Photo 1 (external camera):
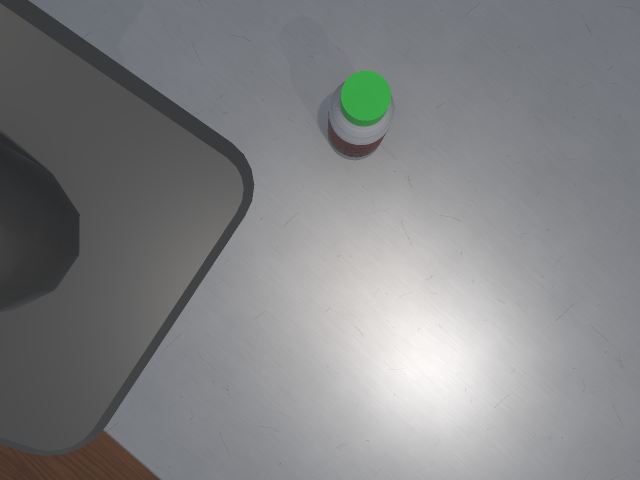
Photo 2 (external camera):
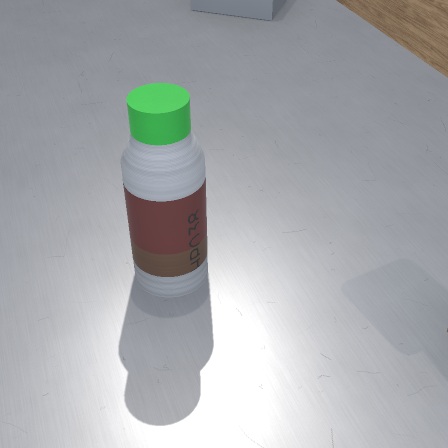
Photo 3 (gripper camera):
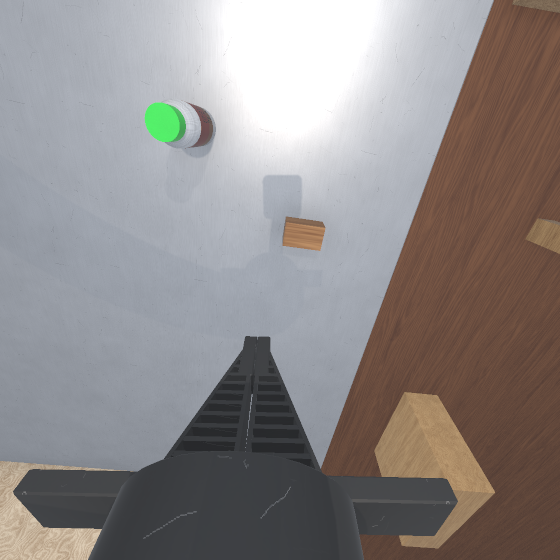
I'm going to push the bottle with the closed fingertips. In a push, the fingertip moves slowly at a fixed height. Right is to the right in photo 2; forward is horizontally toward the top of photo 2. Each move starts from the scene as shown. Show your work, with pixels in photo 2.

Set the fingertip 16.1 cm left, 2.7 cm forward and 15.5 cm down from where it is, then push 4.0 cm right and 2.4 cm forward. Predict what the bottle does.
Center of mass: [166, 202]
Path: [67, 136] to [165, 108]
The push is 10.0 cm up, and the edge of the base is 2.0 cm past the center of mass.
Tipping takes table friction over about 0.2, and most tables have more.
Answer: It starts to tip over.

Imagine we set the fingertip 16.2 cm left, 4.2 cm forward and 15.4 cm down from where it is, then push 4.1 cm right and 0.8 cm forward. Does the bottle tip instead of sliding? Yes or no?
Center of mass: [166, 202]
Path: [72, 115] to [166, 106]
The push is 10.1 cm up, and the edge of the base is 2.0 cm past the center of mass.
Tipping takes table friction over about 0.2, and most tables have more.
Answer: Yes
